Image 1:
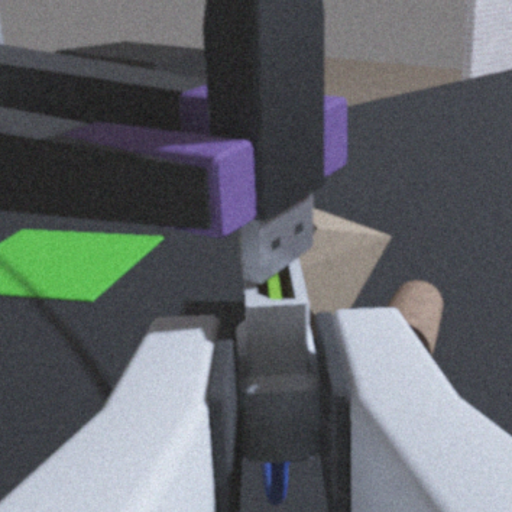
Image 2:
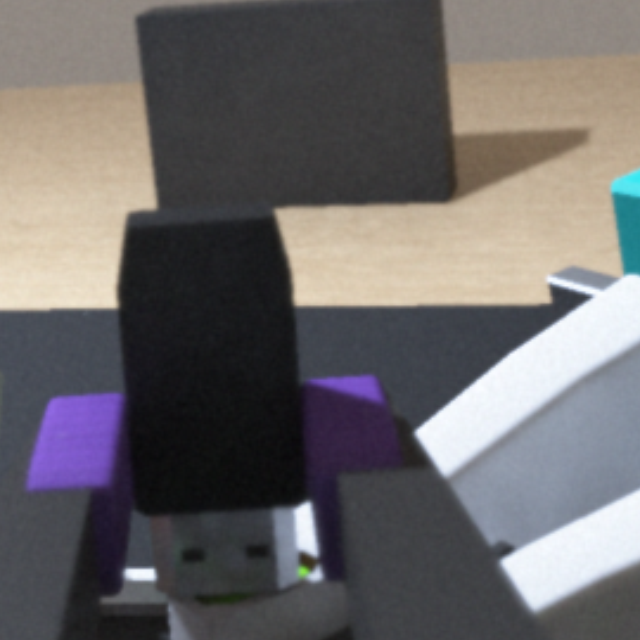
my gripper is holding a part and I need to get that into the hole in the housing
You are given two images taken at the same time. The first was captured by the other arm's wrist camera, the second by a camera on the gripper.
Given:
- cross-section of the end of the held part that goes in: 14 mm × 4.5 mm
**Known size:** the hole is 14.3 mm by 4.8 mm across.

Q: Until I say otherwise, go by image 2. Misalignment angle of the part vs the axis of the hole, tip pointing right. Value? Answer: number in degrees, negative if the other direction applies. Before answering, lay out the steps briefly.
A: Tip at (228, 585)
30 mm back along its center line: (205, 285)
If it were straight, that would be at (203, 285)
The difference has a component of 1.4 px right
At about 10.59 px/mm, that's 1.4 / 10.59 = 0.1 mm
Its rear end leans asin(0.1 / 30) = 0° that way
Final answer: 0
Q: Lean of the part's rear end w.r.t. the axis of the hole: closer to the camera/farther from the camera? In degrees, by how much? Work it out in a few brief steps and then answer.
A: Tip at (228, 585)
30 mm back along its center line: (205, 285)
If it were straight, that would be at (203, 285)
The difference has a component of 0.3 px farther from the camera
At about 2.9 px/mm, that's 0.3 / 2.9 = 0.1 mm
Its rear end leans asin(0.1 / 30) = 0° that way
Final answer: 0°
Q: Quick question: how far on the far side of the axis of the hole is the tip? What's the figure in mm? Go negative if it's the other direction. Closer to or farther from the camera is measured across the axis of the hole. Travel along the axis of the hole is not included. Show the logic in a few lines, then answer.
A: Image 2: tip at (228, 585), hole at (259, 579)
Image 1: tip at (274, 262), hole at (273, 277)
Let g be the gap along the axis, d the offset away from image 2's camera, and s the offset to the right in image 2
s ≈ -3.1 mm
In image 2 it looks -0.3 mm out along the axis: 0.9 g + 0.44 d = -0.3
In image 1 it looks 0.2 mm across the axis (right is positive): 0.86 d - 0.51 s = 0.2
Solving: g = 0.5 mm, d = -1.6 mm
Final answer: -1.6
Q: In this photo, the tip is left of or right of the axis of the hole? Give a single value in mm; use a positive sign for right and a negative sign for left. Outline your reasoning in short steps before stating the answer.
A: Tip at (228, 585), hole at (259, 579)
Gap along the axis ≈ 0.5 mm
Pushed straight in, it lands at (228, 590)
Its miss has a component of 32.1 px left
Scale that way ≈ 10.25 px/mm
Offset = 32.1 / 10.25 = 3.1 mm
Final answer: -3.1
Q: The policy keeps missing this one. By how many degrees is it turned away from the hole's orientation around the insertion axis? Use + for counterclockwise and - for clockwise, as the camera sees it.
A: -34°
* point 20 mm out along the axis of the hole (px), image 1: (268, 124)
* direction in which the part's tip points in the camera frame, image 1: [0.03, 0.87, 0.48]
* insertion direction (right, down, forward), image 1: [0.04, 0.88, 0.48]
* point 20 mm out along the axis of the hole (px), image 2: (244, 384)
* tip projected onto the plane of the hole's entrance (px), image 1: (274, 266)
